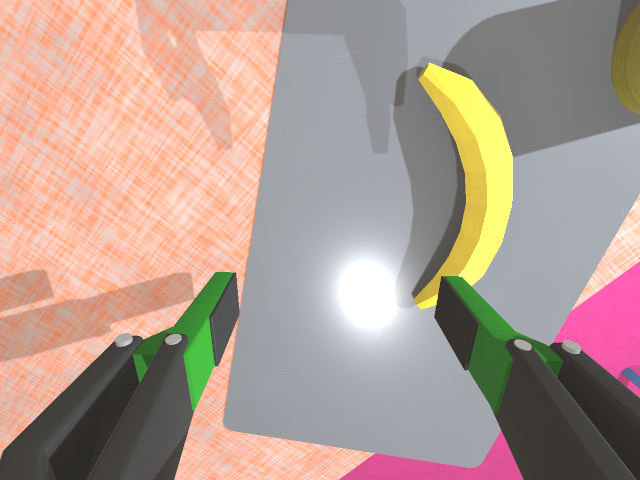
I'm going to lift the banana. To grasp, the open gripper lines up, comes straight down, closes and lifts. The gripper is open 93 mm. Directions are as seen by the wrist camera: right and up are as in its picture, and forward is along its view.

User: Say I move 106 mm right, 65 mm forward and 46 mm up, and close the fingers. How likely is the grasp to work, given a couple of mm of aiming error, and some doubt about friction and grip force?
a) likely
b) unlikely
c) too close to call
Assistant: c
